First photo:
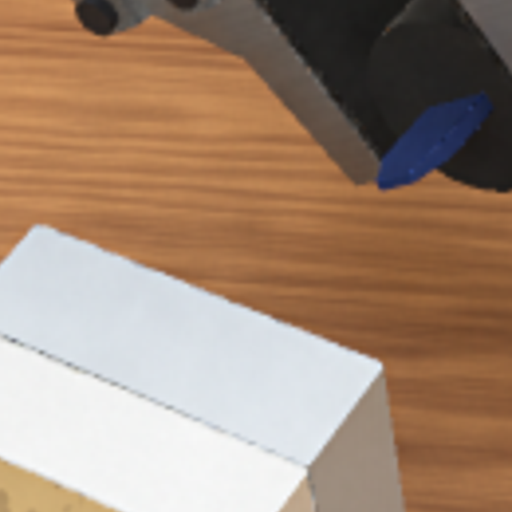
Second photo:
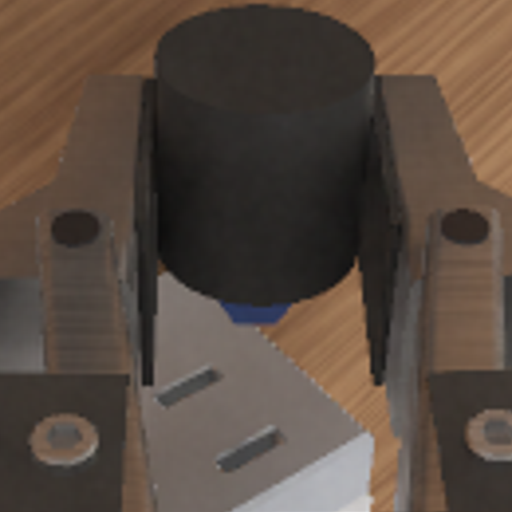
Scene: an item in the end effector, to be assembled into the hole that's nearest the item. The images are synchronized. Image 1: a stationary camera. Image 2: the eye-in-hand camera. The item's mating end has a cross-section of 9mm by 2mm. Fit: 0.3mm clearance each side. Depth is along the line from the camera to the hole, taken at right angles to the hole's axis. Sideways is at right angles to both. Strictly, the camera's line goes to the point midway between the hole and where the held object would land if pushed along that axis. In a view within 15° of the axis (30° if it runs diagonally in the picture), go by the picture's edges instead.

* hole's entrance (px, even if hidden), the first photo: [257, 355]
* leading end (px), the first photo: [394, 183]
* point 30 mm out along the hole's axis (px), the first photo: [423, 145]
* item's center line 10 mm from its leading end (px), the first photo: [449, 120]
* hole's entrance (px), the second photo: [250, 449]
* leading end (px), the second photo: [255, 321]
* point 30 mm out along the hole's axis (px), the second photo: [255, 287]
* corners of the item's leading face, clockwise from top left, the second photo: [233, 317], [276, 318], [276, 324], [233, 323]
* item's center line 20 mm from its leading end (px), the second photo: [260, 188]
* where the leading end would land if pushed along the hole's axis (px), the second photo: [250, 449]
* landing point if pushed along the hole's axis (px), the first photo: [258, 355]

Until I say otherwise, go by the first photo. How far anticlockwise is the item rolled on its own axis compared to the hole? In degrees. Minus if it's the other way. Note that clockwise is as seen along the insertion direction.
-37.2

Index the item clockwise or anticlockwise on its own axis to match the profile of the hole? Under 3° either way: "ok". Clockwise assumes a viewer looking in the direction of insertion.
anticlockwise

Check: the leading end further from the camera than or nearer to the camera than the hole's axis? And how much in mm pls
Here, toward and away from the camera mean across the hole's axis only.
0 mm

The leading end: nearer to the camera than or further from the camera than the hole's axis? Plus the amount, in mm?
0 mm

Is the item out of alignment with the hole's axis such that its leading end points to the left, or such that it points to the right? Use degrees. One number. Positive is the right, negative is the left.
-2.6

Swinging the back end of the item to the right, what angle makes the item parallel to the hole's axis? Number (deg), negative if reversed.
-2.6
